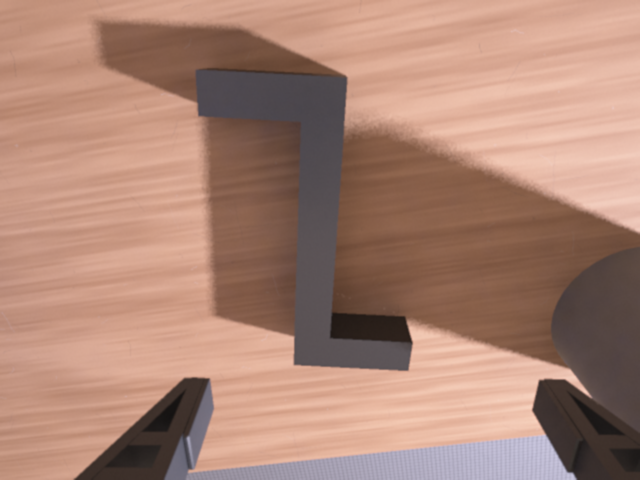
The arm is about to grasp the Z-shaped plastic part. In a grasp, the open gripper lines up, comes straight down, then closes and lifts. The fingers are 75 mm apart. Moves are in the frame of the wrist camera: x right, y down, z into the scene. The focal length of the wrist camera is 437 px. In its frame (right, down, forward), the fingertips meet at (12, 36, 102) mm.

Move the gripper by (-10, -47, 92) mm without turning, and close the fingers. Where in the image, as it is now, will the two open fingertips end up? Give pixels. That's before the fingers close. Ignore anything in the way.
(241, 215) and (410, 215)

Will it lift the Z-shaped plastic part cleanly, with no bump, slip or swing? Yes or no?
Yes

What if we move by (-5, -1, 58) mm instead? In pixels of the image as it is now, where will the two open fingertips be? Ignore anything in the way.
(238, 335) and (443, 336)

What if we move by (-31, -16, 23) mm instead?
(126, 310) and (386, 310)

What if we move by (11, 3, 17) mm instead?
(266, 383) and (541, 384)

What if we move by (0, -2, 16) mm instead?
(227, 364) and (505, 365)

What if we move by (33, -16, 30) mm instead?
(346, 306) and (596, 306)
